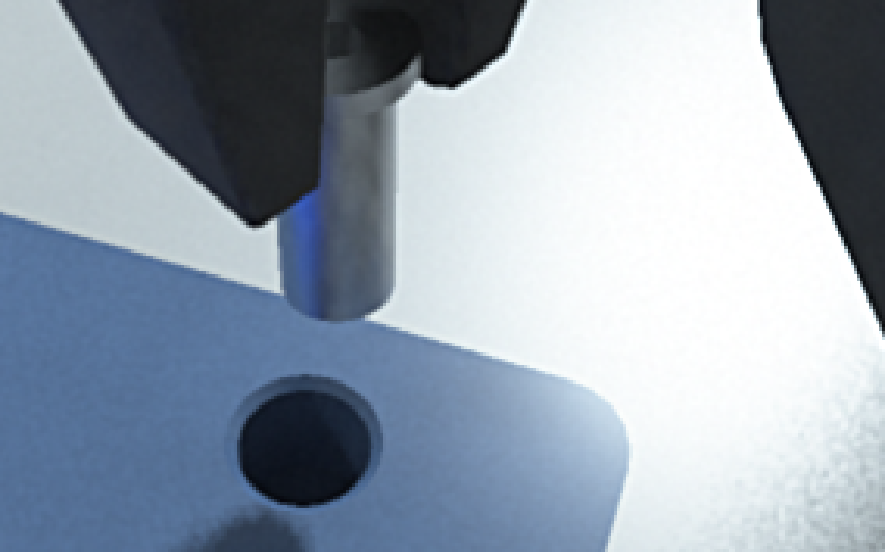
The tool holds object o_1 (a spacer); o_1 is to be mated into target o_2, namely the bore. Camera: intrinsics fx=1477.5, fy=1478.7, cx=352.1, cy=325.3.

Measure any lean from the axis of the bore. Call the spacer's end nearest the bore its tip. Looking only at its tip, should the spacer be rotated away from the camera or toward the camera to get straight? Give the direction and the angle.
Away from the camera, 9.1°

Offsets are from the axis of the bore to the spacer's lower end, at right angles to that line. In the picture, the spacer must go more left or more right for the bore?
More left

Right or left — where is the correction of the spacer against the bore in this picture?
Left

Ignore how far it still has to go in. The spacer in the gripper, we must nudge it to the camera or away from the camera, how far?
To the camera, 3.5 mm.
